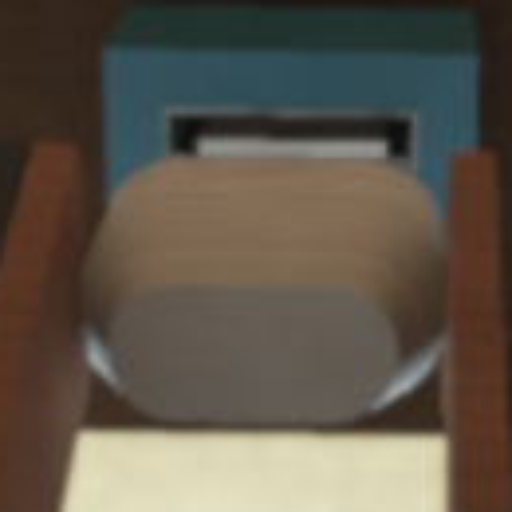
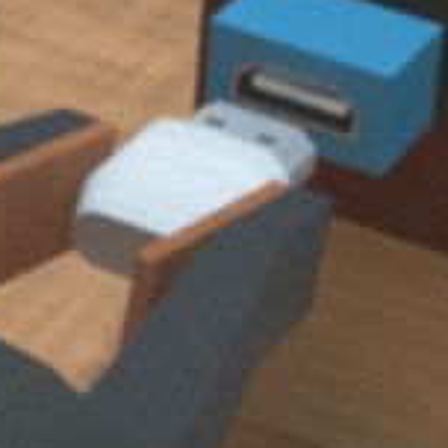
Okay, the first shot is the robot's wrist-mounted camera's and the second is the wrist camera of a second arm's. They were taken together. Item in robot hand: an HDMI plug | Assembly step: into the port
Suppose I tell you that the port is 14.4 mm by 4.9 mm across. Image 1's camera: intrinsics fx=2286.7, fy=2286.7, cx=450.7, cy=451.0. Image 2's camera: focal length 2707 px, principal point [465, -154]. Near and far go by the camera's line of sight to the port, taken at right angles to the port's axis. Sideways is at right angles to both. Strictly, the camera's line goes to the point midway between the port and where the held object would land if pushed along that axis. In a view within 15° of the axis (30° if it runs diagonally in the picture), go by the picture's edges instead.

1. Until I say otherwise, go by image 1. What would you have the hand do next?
It's lined up and straight, so guide it straight in.
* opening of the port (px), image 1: [291, 155]
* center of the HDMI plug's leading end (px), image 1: [284, 194]
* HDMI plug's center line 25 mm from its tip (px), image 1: [256, 339]
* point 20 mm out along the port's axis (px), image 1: [272, 253]
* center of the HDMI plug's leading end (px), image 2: [258, 131]
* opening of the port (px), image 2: [295, 97]
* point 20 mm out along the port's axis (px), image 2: [206, 179]
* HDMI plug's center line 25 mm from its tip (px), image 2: [139, 240]
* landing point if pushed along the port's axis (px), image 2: [295, 97]
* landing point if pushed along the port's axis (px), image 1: [291, 155]
